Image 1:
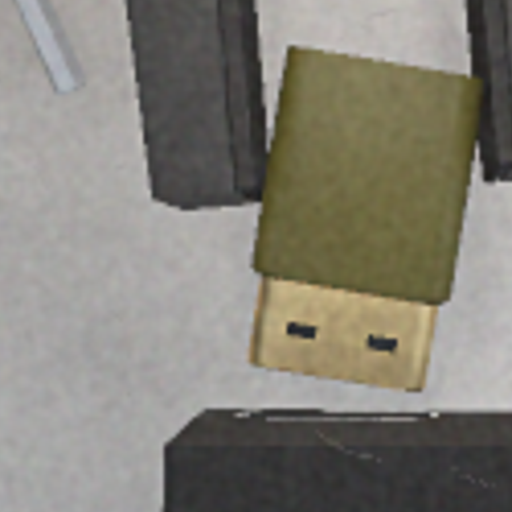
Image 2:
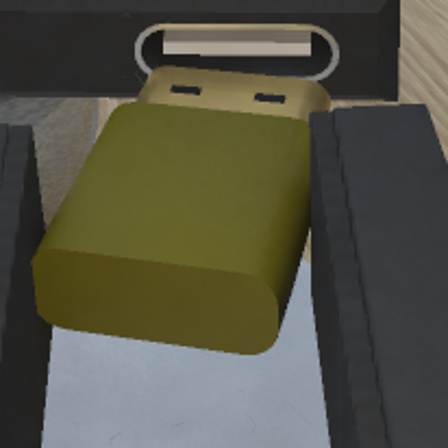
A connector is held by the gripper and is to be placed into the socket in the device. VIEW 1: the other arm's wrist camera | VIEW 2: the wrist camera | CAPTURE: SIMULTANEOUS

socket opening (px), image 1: (337, 414)
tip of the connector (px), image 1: (335, 376)
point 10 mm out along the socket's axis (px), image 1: (338, 317)
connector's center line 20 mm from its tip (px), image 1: (366, 188)
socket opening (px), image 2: (236, 53)
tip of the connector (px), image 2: (238, 93)
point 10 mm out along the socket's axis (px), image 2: (230, 110)
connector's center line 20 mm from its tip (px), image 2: (190, 208)
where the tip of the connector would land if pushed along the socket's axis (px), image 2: (240, 72)
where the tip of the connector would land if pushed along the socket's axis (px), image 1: (335, 412)

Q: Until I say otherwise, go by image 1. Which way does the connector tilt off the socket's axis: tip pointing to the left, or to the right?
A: left

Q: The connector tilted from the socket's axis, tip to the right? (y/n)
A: no

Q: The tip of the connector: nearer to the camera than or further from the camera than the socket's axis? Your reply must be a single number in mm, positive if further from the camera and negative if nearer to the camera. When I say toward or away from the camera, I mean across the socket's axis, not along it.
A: 2.4

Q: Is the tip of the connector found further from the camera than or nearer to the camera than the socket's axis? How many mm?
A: 2.4 mm further

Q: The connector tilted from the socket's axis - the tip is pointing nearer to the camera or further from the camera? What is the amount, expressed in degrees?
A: 4° further
